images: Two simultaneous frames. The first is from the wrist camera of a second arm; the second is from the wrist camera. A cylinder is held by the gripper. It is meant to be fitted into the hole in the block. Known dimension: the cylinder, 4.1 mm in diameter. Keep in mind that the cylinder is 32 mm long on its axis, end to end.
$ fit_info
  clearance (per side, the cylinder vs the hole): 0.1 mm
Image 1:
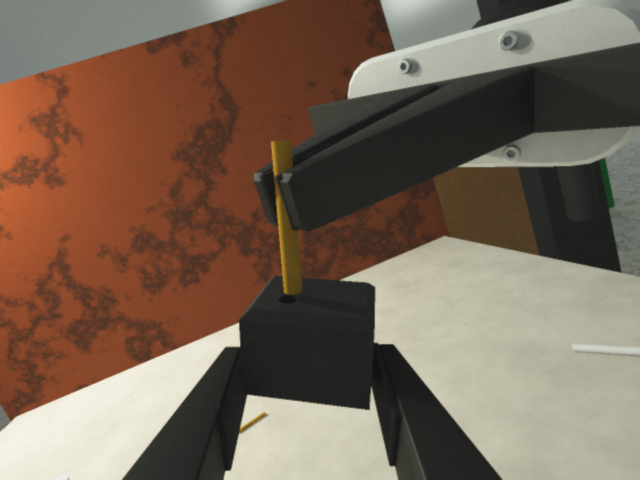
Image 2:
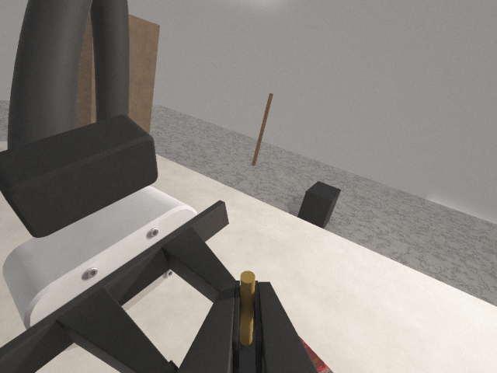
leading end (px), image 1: (293, 291)
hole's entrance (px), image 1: (288, 299)
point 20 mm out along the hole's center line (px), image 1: (287, 209)
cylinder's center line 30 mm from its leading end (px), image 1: (282, 152)
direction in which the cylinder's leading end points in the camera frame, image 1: [0.06, 0.97, 0.22]
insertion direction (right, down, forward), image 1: [-0.01, 0.96, 0.28]
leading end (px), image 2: (246, 339)
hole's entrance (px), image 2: (246, 336)
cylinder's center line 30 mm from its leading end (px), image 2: (247, 281)
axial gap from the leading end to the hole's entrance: 1.4 mm
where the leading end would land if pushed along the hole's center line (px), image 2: (246, 341)
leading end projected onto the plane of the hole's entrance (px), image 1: (293, 297)

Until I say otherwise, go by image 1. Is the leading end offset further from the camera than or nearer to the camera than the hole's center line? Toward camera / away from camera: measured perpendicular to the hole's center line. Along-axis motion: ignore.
further

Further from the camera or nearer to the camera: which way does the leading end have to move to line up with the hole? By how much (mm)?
nearer, 1.1 mm

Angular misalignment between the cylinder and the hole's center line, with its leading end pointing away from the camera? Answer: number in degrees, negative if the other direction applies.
-4

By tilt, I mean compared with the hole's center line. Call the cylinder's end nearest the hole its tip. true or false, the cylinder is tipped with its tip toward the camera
true
